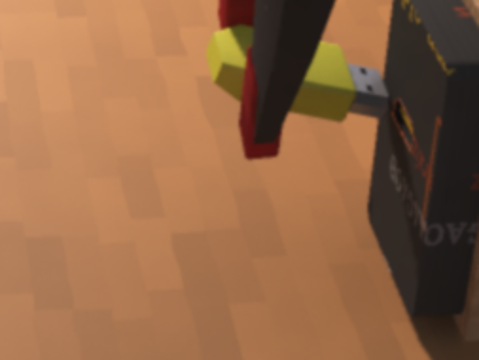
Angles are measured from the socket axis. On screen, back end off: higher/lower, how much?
Higher, 13°
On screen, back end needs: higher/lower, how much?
Lower, 13°
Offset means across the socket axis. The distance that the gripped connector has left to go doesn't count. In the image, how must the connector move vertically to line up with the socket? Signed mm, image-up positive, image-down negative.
-6.6 mm
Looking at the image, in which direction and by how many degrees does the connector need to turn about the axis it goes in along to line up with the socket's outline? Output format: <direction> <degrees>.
counterclockwise 7
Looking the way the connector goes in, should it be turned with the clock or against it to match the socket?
Against it
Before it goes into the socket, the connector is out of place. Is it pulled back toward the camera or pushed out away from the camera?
Pushed out
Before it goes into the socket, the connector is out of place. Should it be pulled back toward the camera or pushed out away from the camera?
Pulled back
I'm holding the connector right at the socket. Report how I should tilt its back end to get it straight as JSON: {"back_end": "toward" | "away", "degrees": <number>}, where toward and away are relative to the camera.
{"back_end": "away", "degrees": 10}
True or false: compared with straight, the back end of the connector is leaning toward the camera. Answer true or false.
true
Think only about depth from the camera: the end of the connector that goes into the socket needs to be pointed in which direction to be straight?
Toward the camera
